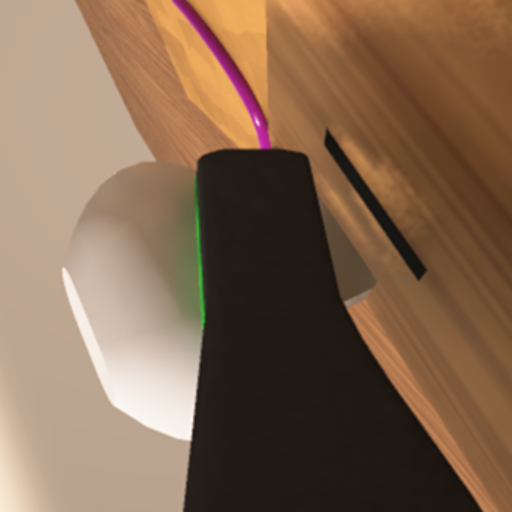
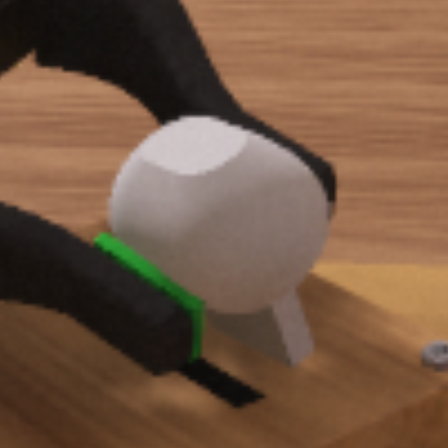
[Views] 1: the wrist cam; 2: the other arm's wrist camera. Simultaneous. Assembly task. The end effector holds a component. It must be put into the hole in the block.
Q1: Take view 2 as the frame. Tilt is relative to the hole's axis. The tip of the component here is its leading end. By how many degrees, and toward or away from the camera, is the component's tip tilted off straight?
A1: 9 degrees, away from the camera.
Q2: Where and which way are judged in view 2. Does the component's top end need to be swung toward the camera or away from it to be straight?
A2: The top end needs to be swung away from the camera.
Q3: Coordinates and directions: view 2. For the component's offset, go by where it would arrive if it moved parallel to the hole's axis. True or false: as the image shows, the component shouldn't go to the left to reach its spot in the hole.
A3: False
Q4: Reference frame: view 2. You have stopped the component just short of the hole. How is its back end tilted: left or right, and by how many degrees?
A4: Left, 13°
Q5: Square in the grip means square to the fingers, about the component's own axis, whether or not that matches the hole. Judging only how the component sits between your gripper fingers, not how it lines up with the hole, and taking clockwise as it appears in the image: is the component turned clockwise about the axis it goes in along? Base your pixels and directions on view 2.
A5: Yes
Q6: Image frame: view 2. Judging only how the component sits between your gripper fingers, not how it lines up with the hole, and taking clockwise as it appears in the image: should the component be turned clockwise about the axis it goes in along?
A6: No
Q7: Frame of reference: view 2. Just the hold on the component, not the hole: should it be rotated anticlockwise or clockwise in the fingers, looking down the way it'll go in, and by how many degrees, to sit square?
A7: Anticlockwise, 9°
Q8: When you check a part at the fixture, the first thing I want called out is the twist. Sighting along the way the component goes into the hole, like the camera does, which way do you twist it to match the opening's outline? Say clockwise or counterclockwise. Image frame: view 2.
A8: clockwise
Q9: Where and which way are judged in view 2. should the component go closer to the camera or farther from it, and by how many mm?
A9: closer to the camera, 3.2 mm
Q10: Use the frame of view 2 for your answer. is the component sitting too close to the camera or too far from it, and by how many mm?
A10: too far from the camera, 3.2 mm
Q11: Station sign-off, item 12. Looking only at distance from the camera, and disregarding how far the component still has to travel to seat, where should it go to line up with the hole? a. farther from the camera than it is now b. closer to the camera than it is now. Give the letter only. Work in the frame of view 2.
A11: b
